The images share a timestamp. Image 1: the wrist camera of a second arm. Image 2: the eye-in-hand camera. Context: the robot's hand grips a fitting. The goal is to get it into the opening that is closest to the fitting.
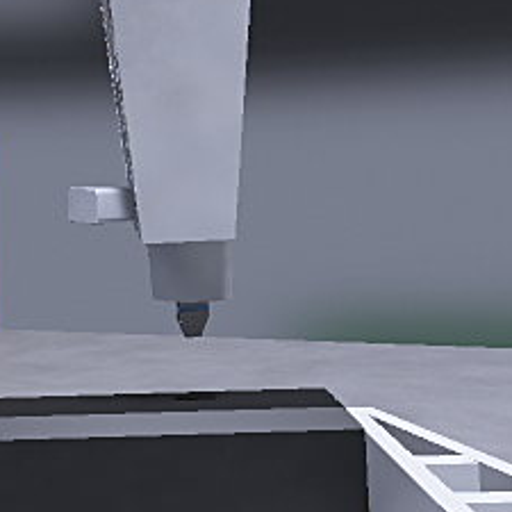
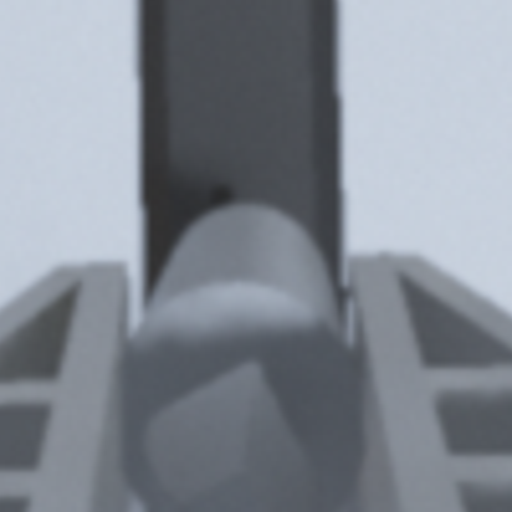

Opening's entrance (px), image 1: (195, 398)
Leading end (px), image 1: (193, 337)
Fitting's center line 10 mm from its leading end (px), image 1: (191, 253)
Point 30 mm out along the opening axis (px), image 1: (186, 153)
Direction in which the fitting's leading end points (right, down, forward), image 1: [0.01, 0.99, -0.12]
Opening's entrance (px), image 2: (222, 225)
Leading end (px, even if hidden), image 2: (250, 265)
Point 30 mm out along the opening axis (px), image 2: (223, 401)
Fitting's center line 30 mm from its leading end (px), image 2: (236, 454)
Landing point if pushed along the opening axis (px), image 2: (249, 227)
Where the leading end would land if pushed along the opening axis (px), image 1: (195, 402)
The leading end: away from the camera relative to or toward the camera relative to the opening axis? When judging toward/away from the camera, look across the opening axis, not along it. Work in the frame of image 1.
Toward
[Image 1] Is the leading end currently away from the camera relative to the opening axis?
No
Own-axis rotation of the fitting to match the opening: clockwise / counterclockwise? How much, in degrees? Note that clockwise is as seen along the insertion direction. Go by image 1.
Clockwise, 27°
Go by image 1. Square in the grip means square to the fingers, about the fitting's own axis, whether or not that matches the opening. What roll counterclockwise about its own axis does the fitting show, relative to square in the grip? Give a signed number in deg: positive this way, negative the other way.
27
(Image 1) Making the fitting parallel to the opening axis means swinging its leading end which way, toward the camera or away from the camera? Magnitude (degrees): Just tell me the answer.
Away, 2°
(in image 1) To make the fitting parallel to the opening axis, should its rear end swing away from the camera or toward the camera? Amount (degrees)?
Toward, 2°
